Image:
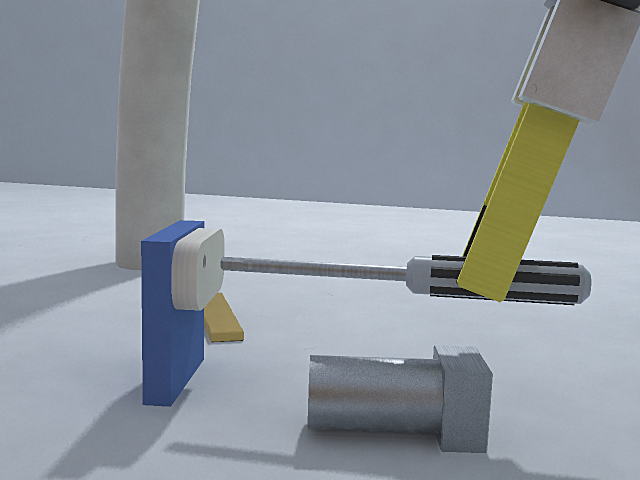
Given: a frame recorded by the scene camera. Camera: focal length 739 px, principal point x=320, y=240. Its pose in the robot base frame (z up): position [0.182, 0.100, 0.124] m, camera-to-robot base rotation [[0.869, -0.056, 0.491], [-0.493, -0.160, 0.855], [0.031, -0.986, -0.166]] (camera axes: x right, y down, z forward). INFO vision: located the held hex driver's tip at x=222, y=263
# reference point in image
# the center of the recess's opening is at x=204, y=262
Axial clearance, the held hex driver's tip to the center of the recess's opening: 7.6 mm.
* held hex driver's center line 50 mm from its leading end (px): x=336, y=270
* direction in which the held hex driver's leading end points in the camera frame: [-0.98, -0.05, 0.17]
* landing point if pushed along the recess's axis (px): x=204, y=262
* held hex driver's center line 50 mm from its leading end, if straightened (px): x=337, y=268
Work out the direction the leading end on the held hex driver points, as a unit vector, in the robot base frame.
[-0.77, 0.64, -0.01]
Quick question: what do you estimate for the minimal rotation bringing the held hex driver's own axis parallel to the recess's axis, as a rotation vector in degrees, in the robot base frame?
[0, 0, 6]
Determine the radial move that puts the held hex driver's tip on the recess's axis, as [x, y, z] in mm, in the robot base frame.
[0.0, -0.1, 0.3]
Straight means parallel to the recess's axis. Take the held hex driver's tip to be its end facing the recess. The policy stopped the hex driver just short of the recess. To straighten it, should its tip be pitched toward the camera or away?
Its tip should be pitched toward the camera.
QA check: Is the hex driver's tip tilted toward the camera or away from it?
The tip is tilted 6.0° away from the camera.
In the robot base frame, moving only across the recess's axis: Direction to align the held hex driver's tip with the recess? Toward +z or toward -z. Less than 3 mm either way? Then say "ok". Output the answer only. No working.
ok
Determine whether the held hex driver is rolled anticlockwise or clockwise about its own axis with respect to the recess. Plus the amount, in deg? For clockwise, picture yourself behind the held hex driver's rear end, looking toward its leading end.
Can't tell exactly from this view: somewhere between 21.0° clockwise and 13.0° anticlockwise. A closer look or another angle would help.
